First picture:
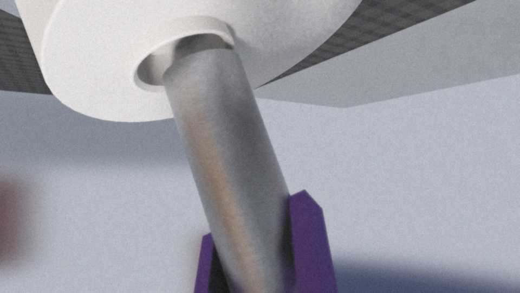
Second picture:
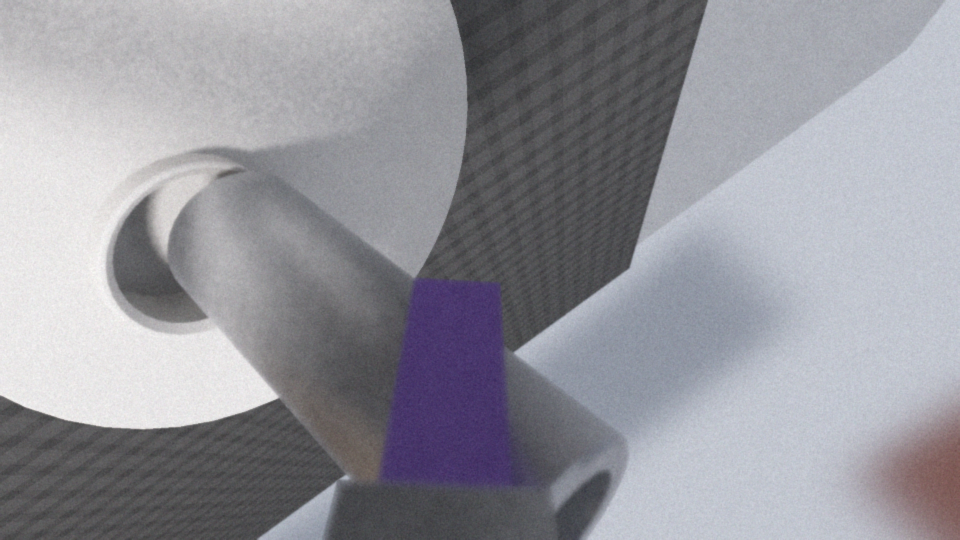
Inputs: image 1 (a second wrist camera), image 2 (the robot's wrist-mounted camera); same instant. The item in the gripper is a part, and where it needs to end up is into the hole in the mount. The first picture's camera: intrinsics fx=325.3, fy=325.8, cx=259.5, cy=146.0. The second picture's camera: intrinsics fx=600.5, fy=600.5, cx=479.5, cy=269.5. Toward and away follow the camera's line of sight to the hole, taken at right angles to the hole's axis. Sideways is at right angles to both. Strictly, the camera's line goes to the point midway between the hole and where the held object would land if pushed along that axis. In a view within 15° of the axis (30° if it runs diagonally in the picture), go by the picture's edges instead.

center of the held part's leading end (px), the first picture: (202, 70)
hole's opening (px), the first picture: (185, 65)
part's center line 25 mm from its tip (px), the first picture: (221, 127)
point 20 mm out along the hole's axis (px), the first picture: (205, 111)
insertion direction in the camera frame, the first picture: [-0.42, -0.89, 0.14]
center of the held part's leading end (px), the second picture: (242, 238)
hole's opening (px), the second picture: (205, 254)
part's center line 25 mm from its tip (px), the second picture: (300, 292)
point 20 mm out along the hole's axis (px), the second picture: (251, 290)
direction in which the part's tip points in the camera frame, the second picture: [-0.70, -0.47, 0.54]
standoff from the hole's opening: 2 mm
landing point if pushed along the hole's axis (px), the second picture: (238, 236)
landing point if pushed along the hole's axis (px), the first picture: (200, 67)
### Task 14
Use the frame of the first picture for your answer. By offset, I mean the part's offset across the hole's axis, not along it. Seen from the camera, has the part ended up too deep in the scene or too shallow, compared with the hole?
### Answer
Too deep
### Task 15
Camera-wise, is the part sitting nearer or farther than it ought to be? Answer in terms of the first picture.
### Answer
farther
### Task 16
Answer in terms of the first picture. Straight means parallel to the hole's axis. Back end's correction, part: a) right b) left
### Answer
a
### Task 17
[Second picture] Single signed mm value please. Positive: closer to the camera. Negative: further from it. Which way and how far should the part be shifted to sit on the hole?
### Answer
3
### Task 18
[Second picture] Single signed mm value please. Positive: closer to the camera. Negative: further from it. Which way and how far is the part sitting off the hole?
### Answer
-3
